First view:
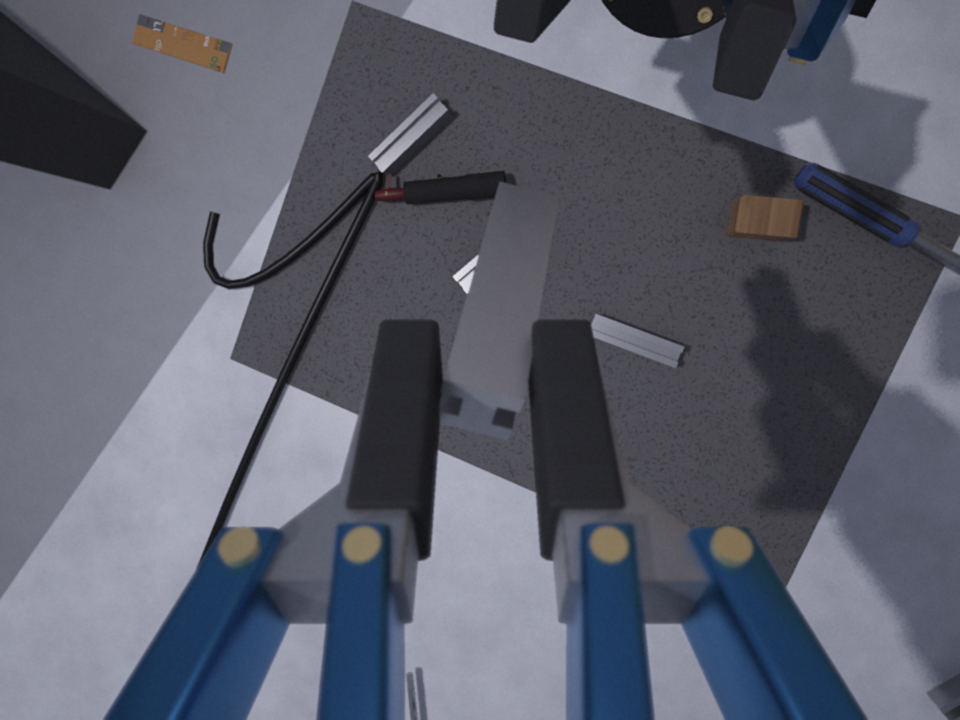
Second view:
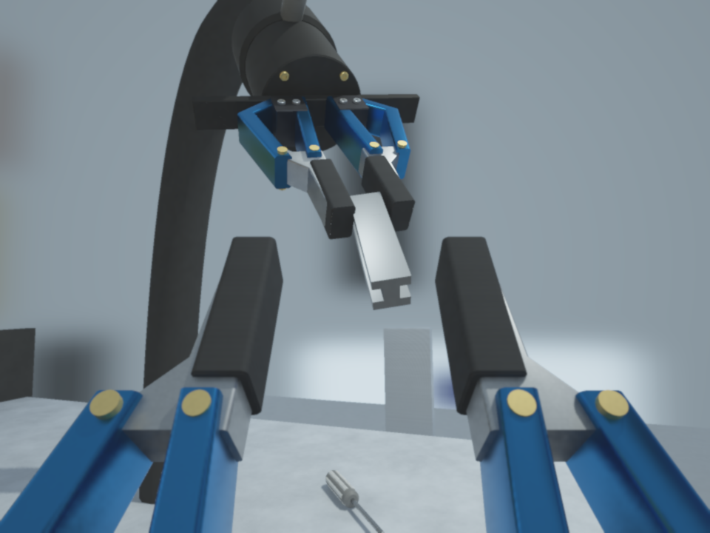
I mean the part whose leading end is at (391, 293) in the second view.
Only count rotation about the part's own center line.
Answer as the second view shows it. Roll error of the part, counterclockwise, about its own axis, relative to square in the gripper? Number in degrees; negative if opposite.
9

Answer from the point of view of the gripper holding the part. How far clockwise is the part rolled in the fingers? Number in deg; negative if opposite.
9

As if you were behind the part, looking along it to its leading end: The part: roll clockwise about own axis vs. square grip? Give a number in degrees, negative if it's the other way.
9
